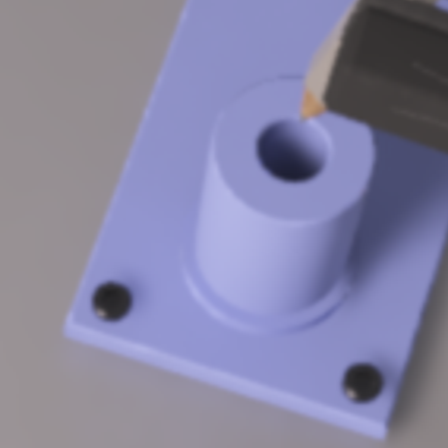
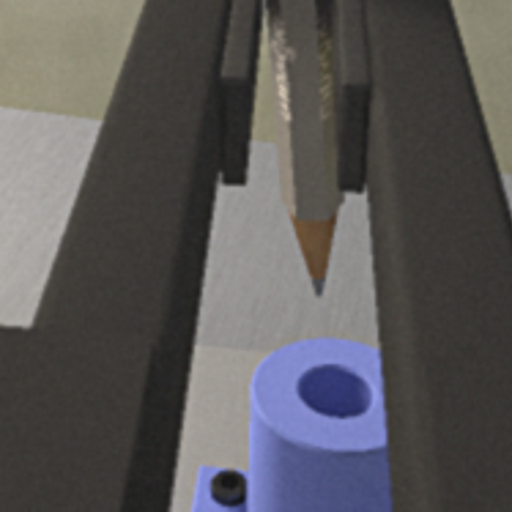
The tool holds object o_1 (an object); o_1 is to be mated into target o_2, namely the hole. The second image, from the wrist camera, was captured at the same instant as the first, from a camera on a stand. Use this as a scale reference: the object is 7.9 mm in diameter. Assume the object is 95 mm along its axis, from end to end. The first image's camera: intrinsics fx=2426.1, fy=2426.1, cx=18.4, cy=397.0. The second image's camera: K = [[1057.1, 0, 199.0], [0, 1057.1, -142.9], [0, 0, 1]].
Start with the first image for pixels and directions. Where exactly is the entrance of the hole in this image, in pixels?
[293, 149]
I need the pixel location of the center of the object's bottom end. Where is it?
[302, 119]
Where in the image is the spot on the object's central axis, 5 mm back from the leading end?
[312, 106]
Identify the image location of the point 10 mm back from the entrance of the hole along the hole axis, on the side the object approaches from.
[301, 114]
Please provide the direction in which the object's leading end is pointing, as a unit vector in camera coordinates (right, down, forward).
[-0.15, 0.22, 0.96]
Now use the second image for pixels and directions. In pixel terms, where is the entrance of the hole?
[336, 390]
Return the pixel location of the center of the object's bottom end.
[319, 295]
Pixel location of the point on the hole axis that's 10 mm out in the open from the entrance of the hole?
[339, 322]
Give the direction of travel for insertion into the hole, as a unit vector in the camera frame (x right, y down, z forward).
[-0.01, 0.98, 0.18]
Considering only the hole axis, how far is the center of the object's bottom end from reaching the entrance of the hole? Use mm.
13.9 mm
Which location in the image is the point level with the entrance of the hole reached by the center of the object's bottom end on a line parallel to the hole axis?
[315, 390]
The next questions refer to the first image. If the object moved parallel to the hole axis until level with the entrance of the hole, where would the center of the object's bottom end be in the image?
[290, 166]
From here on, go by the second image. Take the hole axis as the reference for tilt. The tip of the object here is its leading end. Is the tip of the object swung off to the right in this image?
Yes.
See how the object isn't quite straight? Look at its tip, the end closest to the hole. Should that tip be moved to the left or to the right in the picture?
Left
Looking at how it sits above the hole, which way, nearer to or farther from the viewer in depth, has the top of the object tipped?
Toward the viewer
